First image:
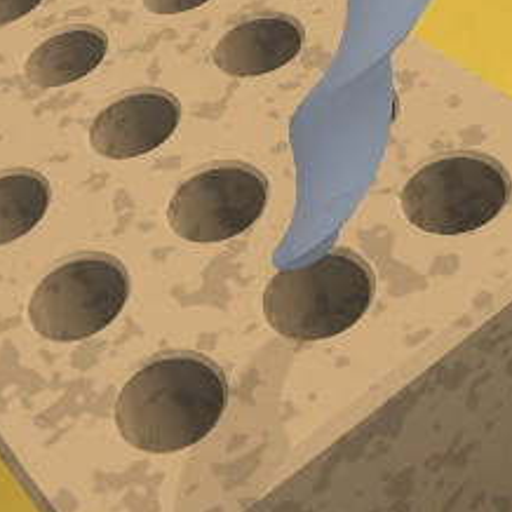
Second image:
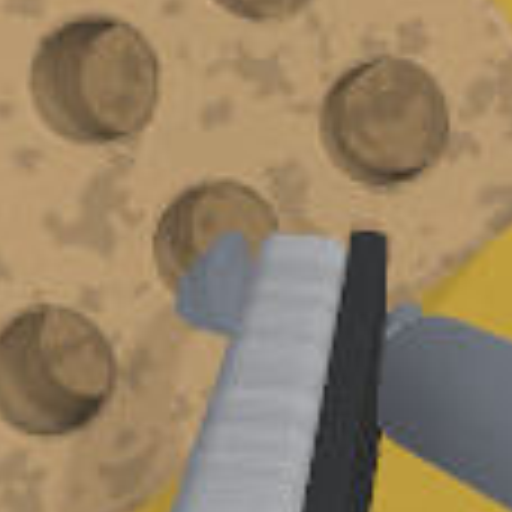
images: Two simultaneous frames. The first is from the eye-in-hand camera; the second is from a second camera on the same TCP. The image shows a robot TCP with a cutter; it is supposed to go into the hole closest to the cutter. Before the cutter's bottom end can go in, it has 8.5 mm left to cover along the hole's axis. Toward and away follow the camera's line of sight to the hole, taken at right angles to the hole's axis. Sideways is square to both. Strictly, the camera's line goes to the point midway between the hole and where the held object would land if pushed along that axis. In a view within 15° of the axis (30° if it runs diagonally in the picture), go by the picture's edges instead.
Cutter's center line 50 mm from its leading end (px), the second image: (414, 375)
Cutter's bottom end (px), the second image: (212, 276)
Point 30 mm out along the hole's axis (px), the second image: (156, 285)
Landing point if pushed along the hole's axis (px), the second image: (225, 266)
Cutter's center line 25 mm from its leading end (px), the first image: (364, 44)
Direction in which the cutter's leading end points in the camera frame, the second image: [-0.45, 0.00, 0.89]
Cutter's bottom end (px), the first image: (306, 244)
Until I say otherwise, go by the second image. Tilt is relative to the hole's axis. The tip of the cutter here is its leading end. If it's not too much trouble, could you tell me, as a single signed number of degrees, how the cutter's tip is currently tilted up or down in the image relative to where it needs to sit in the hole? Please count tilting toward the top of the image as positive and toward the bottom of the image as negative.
+2°
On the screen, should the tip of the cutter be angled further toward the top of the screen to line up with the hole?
No
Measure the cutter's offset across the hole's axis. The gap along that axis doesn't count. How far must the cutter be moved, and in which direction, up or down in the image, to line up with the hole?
1.5 mm up
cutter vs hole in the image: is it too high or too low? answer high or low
low
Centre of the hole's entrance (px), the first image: (314, 291)
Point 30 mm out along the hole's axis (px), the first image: (238, 59)
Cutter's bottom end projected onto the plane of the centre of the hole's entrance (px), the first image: (325, 302)
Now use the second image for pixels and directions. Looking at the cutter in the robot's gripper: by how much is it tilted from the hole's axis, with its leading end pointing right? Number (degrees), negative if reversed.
-23
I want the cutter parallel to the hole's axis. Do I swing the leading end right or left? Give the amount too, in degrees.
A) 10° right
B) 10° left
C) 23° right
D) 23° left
C
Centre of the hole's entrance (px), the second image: (213, 248)
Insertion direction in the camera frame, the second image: [-0.06, 0.03, 1.00]
